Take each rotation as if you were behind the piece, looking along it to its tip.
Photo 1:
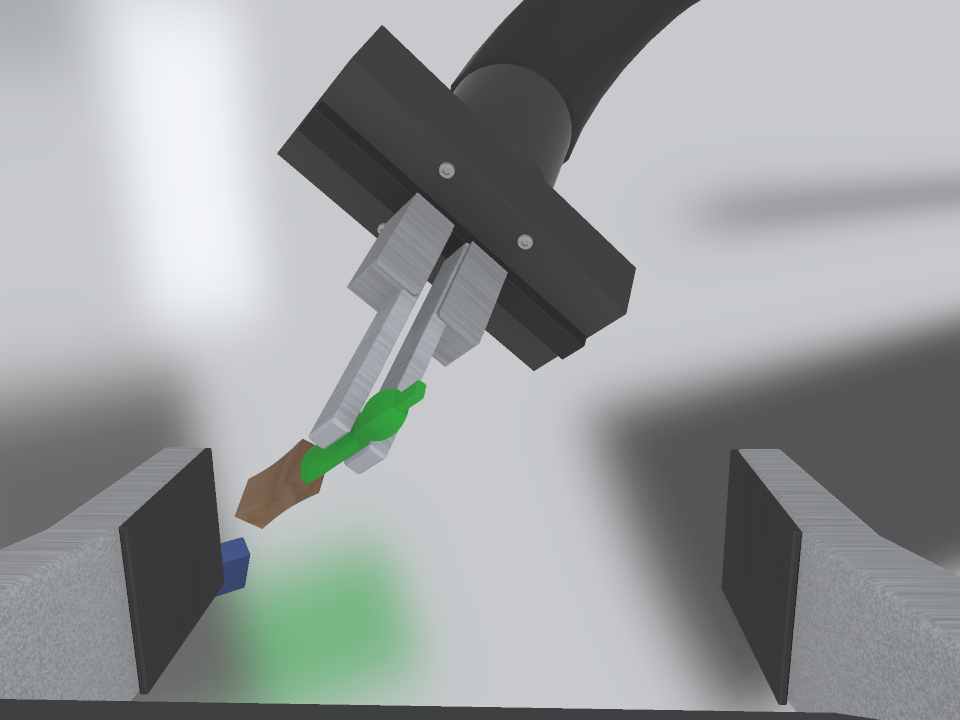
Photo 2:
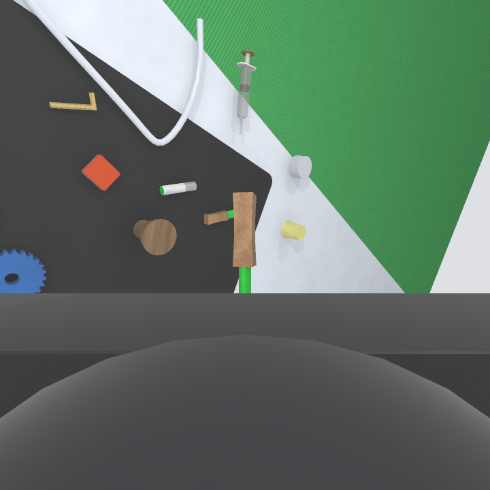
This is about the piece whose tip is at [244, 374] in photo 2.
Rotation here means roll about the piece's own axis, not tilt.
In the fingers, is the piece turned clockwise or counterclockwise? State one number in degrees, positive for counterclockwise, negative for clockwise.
-10
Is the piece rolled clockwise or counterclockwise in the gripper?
clockwise
